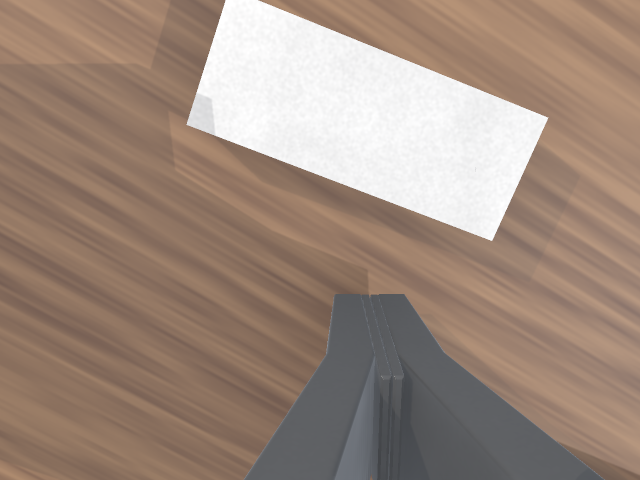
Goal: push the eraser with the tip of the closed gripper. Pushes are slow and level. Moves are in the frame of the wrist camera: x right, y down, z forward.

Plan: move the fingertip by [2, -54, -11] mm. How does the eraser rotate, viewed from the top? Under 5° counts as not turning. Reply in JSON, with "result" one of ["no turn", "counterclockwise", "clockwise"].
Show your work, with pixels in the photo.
The push goes from [368, 344] to [383, 54].
In the photo, it goes mostly up.
The center of mass is at [363, 122].
The push's line passes right of the center of mass.
Pushing up, right of the center of mass, turns it counterclockwise.
Answer: {"result": "counterclockwise"}

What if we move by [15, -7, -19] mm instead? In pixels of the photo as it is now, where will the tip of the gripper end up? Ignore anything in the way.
[473, 324]
